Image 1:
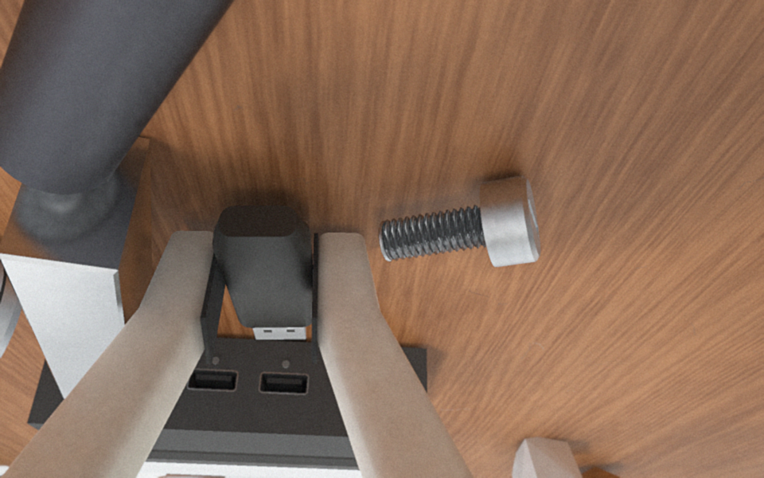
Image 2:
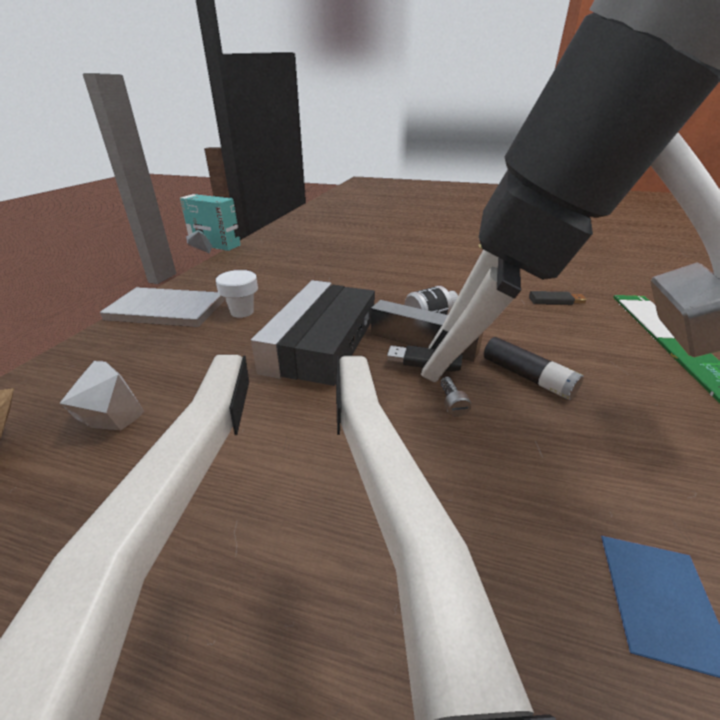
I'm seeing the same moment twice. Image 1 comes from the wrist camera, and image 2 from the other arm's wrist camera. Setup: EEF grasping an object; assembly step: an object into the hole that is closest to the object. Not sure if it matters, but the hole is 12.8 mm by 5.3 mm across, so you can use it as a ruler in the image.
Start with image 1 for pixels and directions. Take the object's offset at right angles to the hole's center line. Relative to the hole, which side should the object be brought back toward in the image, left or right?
Left

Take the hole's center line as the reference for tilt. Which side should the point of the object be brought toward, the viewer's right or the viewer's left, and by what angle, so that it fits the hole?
The viewer's left, 1.8°

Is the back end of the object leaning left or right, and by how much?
Left, 1.8°

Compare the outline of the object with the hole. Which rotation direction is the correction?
Clockwise

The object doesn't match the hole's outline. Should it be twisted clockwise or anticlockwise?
clockwise

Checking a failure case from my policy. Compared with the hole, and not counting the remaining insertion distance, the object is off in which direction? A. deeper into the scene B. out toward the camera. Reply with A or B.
A

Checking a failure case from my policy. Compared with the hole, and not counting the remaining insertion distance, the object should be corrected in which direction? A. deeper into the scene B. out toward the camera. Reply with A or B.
B
